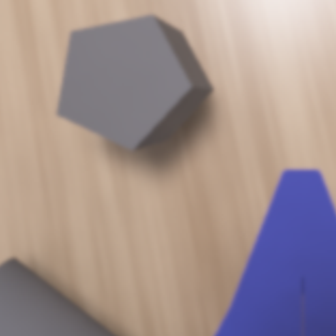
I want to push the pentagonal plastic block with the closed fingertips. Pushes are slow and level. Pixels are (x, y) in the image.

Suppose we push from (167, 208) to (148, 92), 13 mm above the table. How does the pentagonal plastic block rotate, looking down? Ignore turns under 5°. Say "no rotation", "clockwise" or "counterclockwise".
no rotation
